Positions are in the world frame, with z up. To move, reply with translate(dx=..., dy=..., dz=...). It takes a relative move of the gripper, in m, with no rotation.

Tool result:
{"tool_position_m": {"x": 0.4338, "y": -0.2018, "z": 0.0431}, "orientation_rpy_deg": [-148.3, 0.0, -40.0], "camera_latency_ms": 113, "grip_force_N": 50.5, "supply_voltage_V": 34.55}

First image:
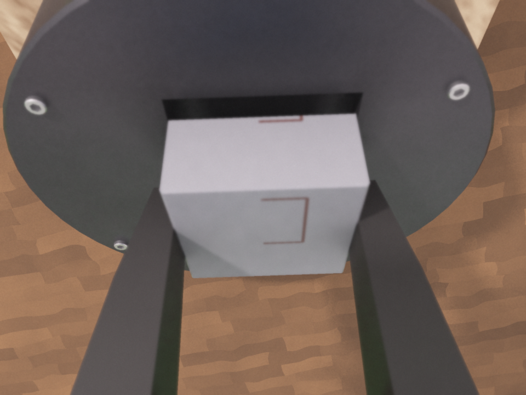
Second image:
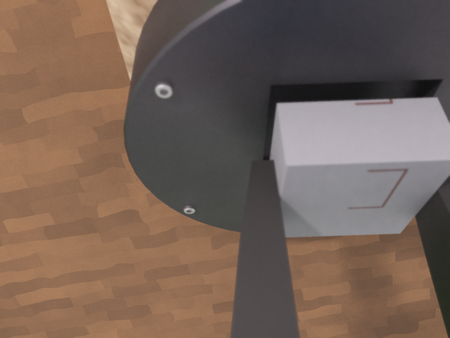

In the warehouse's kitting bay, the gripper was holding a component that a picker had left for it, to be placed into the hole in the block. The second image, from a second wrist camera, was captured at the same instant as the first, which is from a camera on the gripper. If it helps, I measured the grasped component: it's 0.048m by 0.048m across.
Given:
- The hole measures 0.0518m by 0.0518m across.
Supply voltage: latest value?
34.55 V
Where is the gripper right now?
{"x": 0.4338, "y": -0.2018, "z": 0.0431}
